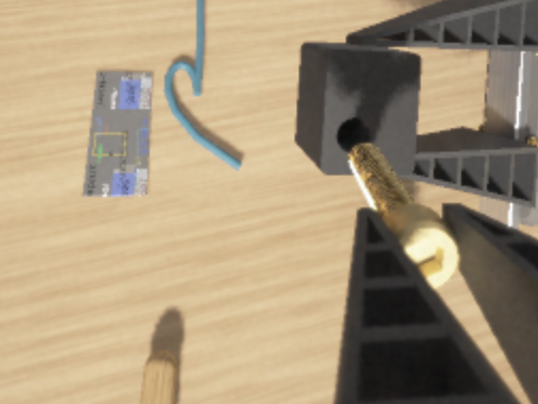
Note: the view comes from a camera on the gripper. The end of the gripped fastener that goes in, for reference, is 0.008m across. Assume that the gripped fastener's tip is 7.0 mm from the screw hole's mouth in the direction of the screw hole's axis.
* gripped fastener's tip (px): (364, 157)
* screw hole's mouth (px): (353, 135)
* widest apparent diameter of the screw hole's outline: 36 px
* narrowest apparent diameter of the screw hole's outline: 33 px
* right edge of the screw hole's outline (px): (370, 134)
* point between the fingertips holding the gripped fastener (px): (408, 223)
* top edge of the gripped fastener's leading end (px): (365, 142)
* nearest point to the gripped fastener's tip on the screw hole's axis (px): (363, 142)
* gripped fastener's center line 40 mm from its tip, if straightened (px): (452, 226)
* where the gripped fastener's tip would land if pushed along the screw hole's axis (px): (354, 149)
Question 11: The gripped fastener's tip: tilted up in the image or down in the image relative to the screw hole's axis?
up
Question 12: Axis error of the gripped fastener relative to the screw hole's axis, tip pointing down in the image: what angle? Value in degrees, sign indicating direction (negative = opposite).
-5
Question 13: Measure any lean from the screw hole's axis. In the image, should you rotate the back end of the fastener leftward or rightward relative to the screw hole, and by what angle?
Rightward, 8°
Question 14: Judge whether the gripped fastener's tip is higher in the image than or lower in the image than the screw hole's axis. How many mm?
lower, 3.5 mm
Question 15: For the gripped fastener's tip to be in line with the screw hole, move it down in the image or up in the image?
up
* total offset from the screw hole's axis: 3.5 mm
